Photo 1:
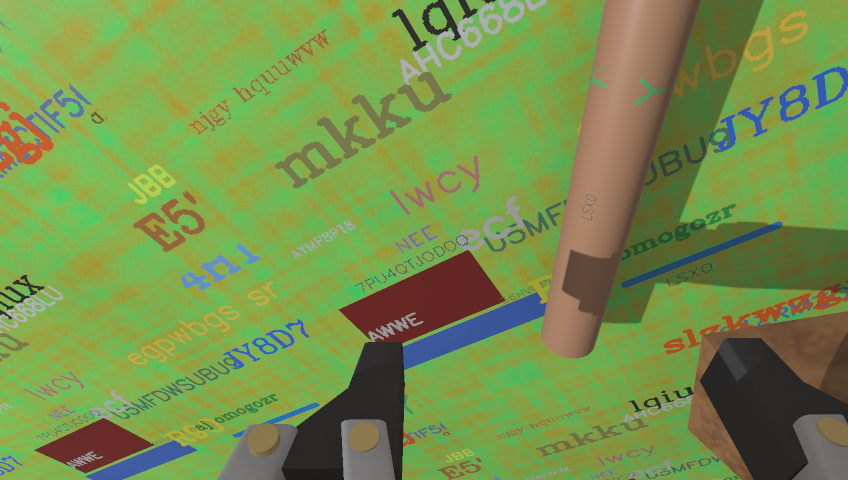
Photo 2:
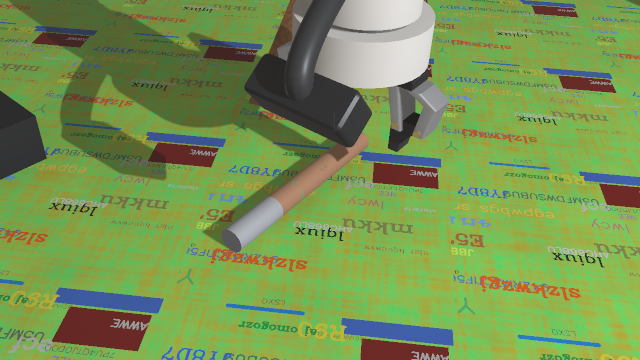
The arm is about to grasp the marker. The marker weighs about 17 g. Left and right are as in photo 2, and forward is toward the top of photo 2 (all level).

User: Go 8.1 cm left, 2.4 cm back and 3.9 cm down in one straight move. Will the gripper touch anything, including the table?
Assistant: Yes.
